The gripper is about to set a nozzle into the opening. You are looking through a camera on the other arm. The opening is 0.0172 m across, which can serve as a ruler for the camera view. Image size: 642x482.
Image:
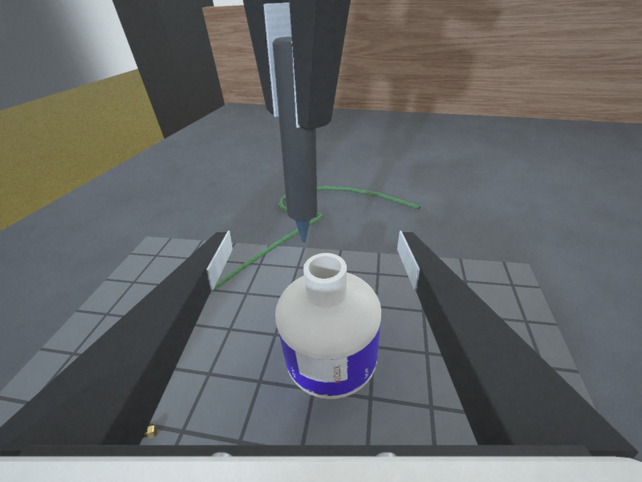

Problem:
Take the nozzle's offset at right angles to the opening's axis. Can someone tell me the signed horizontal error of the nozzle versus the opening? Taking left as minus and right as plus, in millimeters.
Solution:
-9.9 mm
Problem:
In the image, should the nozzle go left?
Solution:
No
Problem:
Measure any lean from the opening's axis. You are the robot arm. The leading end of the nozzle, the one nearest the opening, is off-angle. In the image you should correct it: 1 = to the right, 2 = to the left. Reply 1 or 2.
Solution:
1
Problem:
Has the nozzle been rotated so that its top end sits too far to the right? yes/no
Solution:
yes
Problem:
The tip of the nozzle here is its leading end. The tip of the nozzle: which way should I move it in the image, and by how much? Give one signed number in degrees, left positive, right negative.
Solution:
-3°
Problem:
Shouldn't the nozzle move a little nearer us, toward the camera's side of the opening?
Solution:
Yes
